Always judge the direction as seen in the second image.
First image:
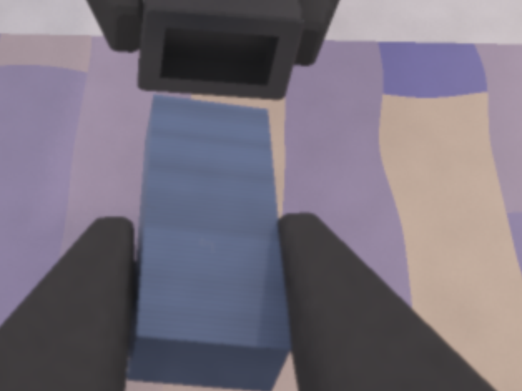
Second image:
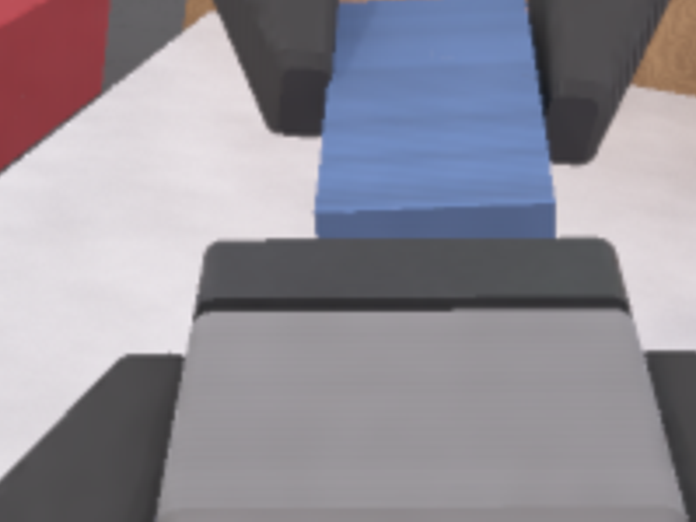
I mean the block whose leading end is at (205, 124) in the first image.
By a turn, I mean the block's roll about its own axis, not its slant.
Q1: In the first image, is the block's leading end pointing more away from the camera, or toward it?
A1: Away
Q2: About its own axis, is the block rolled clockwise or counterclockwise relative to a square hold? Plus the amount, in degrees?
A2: Counterclockwise, 10°
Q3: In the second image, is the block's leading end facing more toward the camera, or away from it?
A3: Toward
